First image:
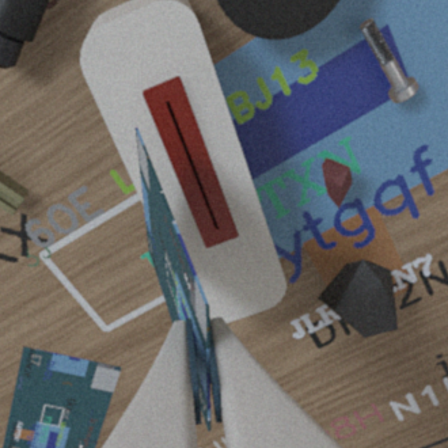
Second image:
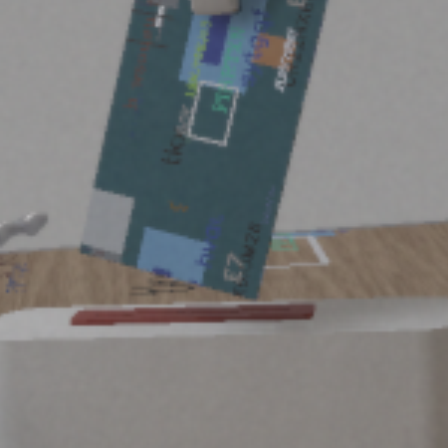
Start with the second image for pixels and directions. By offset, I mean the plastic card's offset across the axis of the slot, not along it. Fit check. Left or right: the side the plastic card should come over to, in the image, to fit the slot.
Right
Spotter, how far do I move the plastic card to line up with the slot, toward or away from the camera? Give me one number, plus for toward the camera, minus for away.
-18.5 mm
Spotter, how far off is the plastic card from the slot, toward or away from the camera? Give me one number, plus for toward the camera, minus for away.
+18.5 mm
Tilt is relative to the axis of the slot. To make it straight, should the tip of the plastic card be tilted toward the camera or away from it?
The tip should be tilted 4° away from the camera.
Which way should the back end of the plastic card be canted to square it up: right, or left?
It should be canted left.
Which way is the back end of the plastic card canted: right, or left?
It's canted right.
